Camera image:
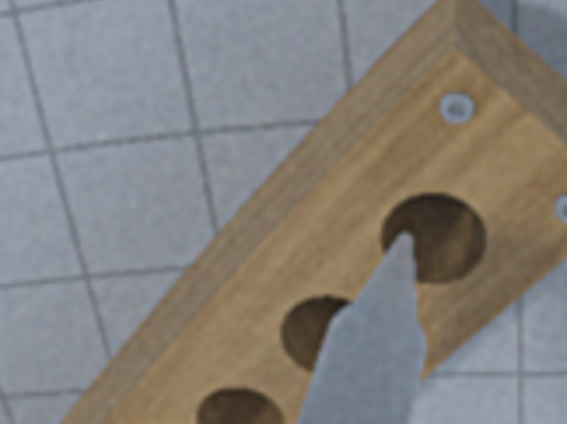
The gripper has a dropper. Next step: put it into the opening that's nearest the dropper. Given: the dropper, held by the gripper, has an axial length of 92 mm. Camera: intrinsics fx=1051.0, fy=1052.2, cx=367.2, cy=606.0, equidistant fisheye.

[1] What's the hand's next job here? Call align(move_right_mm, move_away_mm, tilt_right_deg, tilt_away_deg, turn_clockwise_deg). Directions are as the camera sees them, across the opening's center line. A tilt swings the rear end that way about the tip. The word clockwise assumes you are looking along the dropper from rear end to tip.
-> align(3.7, -0.2, 5, 0, 0)

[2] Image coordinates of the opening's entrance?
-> [433, 239]

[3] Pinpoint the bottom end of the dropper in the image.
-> [405, 239]

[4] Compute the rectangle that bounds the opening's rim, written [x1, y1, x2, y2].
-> [380, 192, 486, 284]

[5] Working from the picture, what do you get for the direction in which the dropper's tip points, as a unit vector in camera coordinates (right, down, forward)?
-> [0.16, -0.74, 0.65]

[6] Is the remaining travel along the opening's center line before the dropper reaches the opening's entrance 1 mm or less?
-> Yes

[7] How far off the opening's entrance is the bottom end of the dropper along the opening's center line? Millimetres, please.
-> 0.2 mm

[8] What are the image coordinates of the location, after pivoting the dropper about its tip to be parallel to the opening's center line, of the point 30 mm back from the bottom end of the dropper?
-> [392, 372]
